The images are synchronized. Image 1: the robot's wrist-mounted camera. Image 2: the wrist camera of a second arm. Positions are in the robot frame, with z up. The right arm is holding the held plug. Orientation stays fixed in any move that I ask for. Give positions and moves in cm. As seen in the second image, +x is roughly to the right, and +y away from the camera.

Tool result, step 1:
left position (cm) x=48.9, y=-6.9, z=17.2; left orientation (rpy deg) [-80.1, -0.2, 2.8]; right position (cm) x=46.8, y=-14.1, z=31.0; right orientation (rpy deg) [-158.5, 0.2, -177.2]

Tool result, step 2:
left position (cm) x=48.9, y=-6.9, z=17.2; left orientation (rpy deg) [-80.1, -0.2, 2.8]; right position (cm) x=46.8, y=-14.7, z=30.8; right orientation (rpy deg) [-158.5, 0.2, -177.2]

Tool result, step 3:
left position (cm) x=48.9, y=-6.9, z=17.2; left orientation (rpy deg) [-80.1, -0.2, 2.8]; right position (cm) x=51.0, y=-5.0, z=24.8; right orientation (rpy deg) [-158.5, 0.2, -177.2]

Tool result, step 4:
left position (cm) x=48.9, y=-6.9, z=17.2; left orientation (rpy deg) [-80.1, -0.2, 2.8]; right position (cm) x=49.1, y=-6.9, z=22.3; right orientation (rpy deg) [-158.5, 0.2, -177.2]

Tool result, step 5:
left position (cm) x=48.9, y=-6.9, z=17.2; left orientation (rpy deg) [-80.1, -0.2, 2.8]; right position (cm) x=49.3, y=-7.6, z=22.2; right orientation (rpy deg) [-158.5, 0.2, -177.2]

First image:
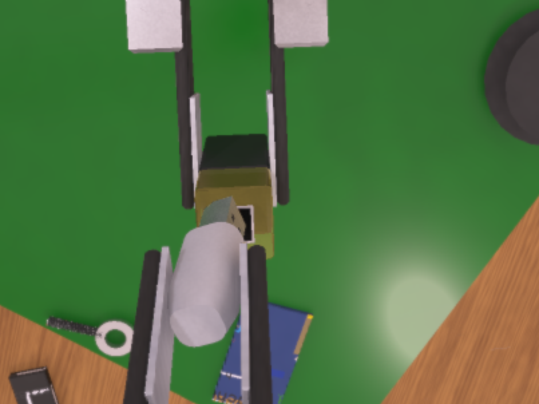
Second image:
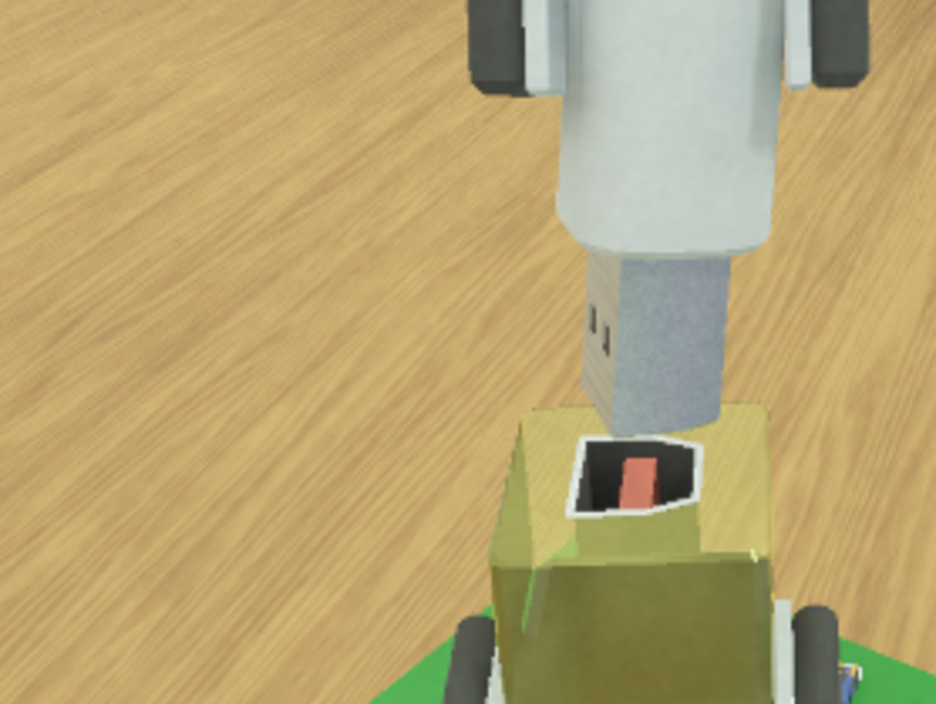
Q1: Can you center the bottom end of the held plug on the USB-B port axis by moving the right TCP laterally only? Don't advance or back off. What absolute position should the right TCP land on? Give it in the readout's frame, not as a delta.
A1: x=49.1, y=-6.9, z=22.2

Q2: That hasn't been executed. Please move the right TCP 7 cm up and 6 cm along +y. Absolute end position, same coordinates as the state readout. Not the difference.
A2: x=49.3, y=-1.6, z=29.2
